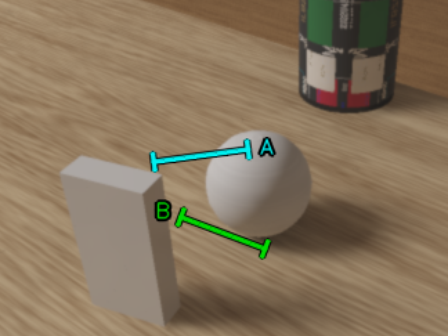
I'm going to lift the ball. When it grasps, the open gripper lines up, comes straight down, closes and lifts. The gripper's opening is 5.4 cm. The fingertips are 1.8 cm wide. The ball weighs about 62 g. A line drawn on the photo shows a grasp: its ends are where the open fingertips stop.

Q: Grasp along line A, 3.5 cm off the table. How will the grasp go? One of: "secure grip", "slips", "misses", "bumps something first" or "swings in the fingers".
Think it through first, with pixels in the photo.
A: Open fingertips: (153, 161) and (248, 149)
Way in: a finger hits the ball at (250, 133).
Answer: bumps something first
